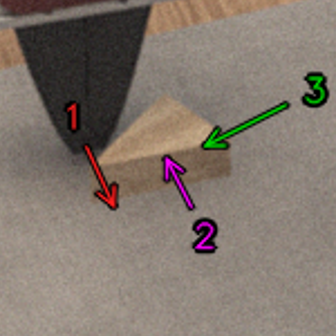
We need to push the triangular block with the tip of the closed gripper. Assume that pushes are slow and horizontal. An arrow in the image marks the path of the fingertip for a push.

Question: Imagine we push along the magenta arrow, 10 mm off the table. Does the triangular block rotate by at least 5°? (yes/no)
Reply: no
